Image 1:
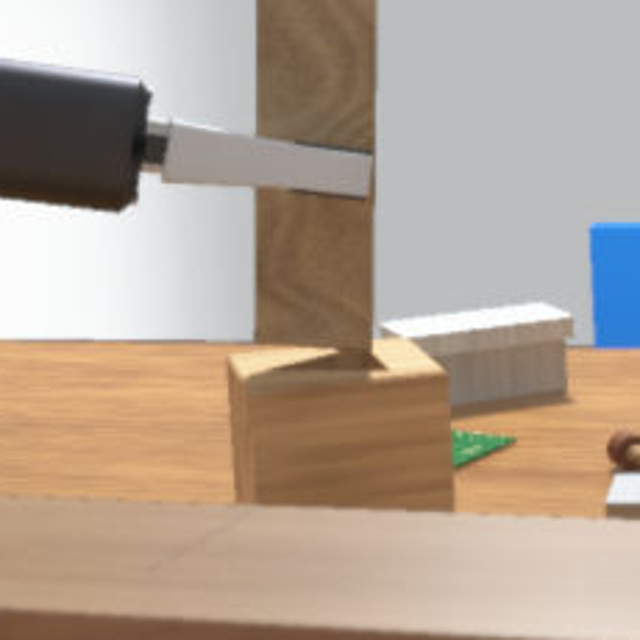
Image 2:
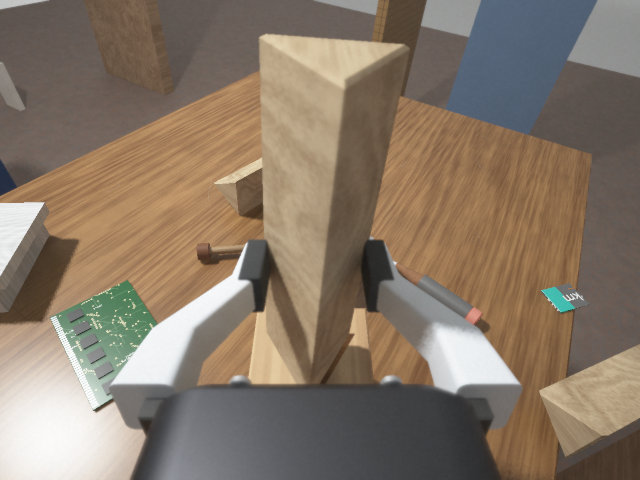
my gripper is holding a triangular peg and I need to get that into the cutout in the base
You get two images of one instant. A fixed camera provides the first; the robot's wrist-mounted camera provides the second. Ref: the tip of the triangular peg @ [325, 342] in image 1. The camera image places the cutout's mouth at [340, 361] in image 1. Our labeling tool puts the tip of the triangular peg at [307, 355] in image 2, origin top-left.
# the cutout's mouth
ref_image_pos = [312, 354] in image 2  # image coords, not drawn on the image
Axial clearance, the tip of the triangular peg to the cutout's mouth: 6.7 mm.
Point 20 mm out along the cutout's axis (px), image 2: [315, 333]
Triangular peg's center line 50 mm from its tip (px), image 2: [314, 286]

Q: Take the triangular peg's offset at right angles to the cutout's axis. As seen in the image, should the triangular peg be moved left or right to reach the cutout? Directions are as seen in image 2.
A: Right

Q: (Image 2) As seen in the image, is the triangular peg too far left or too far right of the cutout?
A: Too far left
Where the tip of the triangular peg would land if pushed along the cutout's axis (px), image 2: [306, 362]
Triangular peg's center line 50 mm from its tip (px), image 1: [326, 197]
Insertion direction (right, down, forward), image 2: [-0.07, 0.71, 0.70]
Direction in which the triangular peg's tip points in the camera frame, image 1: [-0.02, 1.00, 0.08]

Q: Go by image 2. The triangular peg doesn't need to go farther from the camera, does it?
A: Yes, it does.

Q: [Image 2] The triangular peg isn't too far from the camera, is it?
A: No, it isn't.
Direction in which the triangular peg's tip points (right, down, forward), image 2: [-0.07, 0.75, 0.65]

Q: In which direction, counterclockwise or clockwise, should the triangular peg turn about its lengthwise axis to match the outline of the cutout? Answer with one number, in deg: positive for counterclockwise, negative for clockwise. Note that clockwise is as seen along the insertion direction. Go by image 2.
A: -1
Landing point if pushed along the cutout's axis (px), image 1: [326, 361]

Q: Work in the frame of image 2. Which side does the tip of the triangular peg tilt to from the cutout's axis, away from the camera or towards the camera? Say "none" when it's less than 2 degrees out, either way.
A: Towards

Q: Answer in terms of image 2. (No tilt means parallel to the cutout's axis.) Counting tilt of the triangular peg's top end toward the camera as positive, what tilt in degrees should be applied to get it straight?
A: 4°
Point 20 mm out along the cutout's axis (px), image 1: [337, 304]
